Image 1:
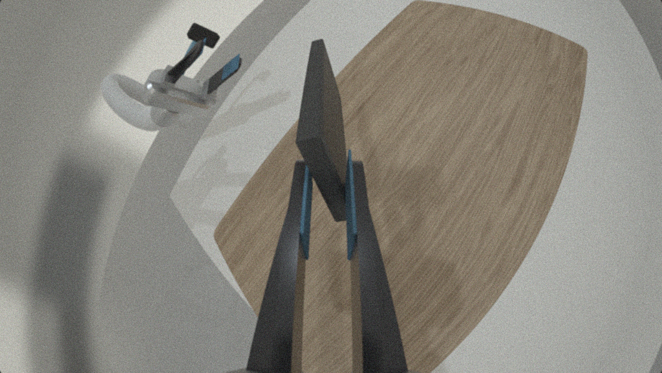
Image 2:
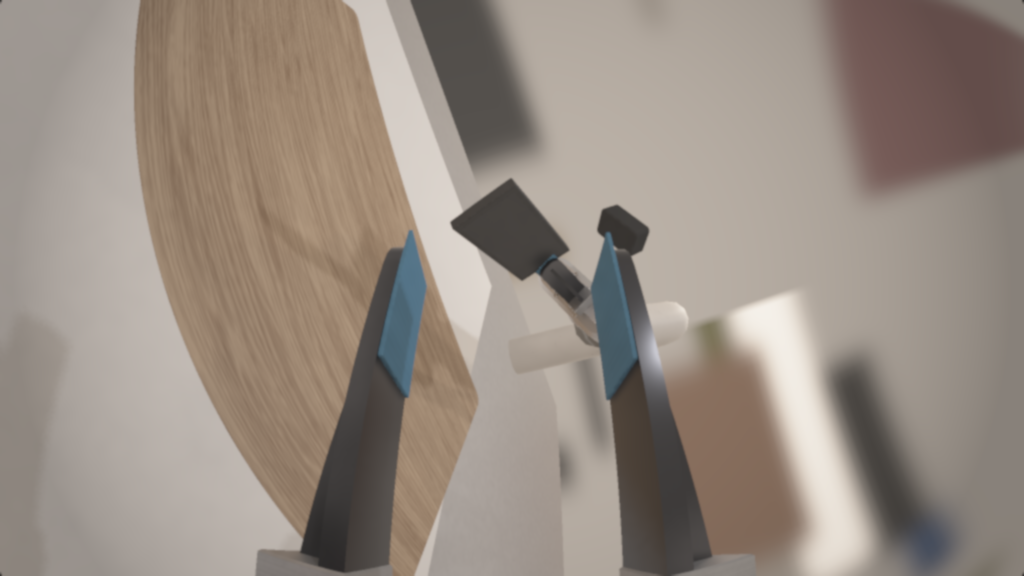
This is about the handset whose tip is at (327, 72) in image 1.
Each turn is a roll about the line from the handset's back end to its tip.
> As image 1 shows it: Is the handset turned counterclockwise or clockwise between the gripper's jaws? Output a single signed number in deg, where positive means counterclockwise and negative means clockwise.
15.8

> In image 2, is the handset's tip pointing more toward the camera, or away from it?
Toward

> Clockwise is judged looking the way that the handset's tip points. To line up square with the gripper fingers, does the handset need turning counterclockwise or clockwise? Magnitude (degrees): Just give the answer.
Clockwise, 15.8°

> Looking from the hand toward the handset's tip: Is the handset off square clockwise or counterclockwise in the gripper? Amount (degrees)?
Counterclockwise, 15.8°
